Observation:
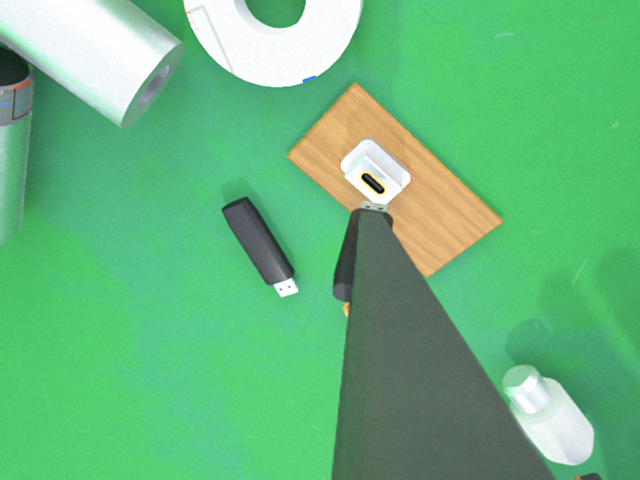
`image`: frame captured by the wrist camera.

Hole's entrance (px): (373, 183)
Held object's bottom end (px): (374, 205)
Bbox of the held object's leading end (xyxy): [360, 200, 389, 210]
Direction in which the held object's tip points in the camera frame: [0.20, -0.56, 0.80]
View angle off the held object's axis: 32°
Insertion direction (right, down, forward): [0.17, -0.53, 0.83]
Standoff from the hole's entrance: 6 mm
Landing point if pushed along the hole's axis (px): (376, 196)
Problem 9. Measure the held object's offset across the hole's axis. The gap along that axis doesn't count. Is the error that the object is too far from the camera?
Yes
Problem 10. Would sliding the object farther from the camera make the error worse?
Yes
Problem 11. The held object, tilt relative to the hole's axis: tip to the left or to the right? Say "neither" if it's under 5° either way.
neither
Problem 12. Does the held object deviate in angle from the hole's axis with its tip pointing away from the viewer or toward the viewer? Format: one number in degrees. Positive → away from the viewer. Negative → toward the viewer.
-3
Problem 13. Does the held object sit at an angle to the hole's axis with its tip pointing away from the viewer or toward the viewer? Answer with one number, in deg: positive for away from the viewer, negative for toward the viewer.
-3
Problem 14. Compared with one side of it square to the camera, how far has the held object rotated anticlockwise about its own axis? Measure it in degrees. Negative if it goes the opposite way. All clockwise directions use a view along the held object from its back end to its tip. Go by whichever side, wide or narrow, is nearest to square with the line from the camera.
3
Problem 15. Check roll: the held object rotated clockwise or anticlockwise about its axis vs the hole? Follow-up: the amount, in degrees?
36° anticlockwise
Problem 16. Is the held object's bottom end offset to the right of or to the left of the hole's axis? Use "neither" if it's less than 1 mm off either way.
Right
